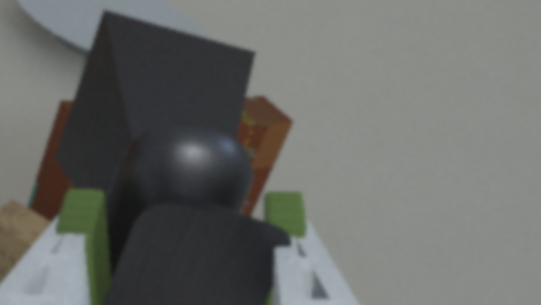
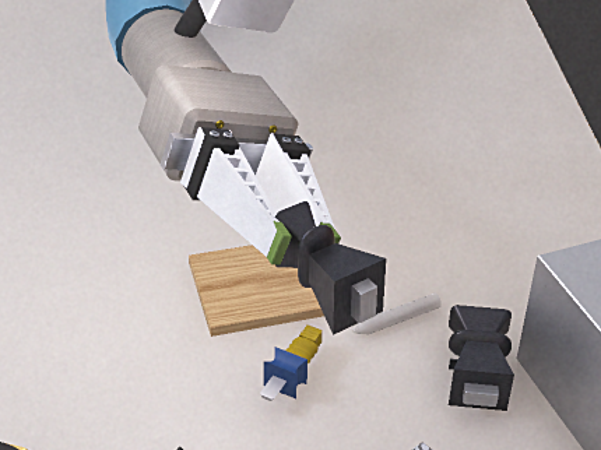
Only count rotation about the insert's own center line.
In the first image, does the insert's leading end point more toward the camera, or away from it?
away
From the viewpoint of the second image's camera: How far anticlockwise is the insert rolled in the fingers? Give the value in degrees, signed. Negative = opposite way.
20
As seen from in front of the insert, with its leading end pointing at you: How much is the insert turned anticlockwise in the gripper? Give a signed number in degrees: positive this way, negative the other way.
20
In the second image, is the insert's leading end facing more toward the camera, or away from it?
toward
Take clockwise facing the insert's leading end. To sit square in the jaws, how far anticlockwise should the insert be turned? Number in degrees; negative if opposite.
-20
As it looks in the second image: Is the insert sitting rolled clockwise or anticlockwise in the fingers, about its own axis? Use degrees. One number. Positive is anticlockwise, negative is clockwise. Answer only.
20
